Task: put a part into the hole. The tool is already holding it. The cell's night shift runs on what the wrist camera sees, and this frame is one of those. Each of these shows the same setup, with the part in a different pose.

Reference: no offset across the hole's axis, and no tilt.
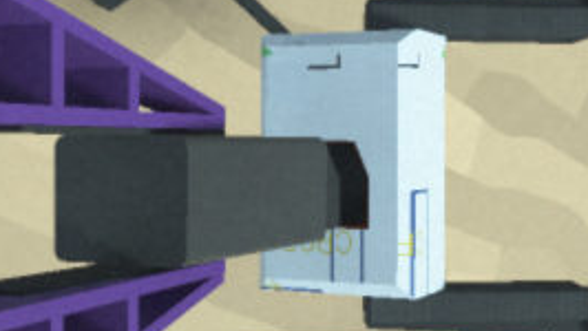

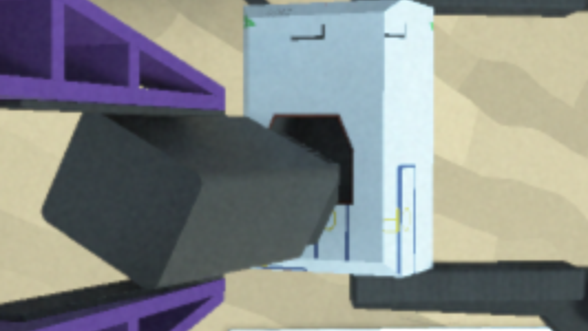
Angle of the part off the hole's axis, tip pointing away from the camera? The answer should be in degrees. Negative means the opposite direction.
0
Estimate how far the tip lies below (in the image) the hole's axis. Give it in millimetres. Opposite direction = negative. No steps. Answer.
4
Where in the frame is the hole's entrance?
(305, 158)

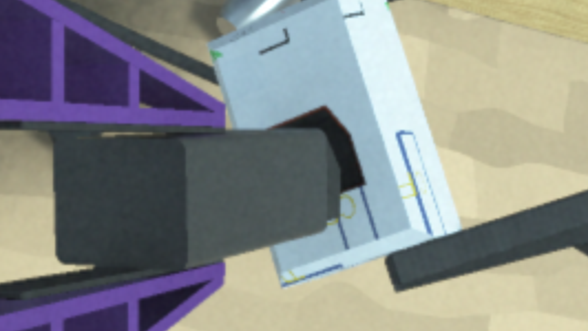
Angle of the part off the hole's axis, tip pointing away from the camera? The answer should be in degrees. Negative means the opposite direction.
0
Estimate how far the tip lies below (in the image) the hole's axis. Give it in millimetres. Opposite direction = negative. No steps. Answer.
3
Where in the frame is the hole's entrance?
(308, 158)

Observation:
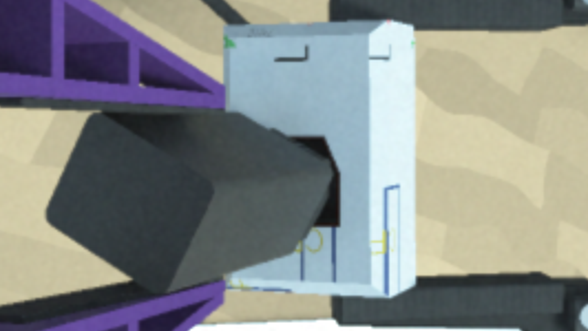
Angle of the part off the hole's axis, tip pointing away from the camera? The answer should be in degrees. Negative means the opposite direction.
0
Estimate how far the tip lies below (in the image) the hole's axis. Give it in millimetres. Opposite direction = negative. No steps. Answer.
0
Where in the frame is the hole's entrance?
(290, 180)

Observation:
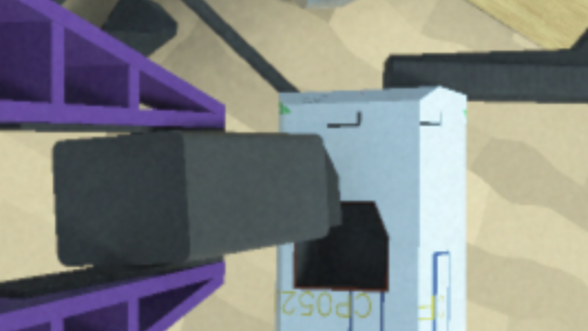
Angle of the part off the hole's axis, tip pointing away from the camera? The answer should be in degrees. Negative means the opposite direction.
0
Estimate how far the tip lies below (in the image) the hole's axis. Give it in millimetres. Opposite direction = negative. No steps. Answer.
-10
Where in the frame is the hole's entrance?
(340, 245)

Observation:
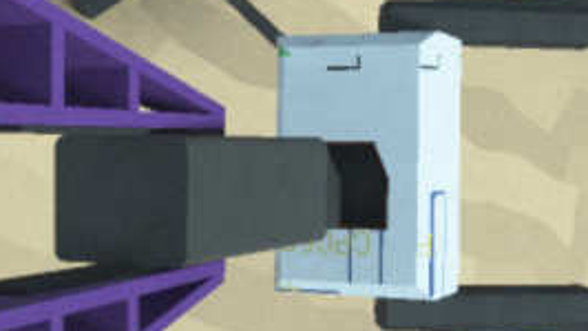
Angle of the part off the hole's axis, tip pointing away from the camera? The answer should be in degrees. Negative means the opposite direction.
-3
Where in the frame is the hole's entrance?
(340, 185)

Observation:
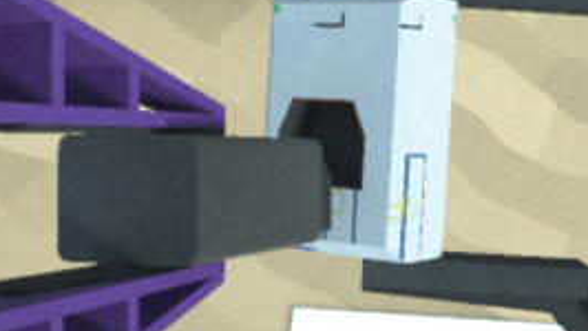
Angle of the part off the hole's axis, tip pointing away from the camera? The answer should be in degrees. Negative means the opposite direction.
9
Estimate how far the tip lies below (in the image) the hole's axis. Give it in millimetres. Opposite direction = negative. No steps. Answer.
8
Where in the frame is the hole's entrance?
(320, 142)

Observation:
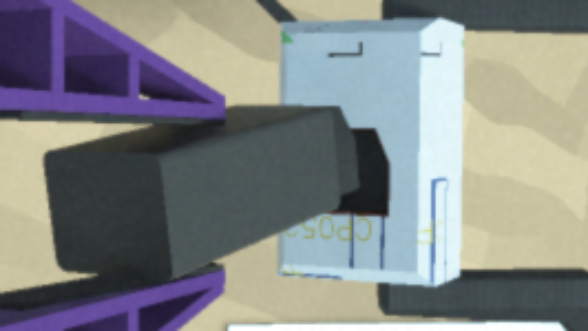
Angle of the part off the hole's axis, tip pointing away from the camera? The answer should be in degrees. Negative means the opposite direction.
-10
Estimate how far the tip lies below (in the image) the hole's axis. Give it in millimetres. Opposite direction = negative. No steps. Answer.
-4
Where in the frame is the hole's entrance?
(342, 171)
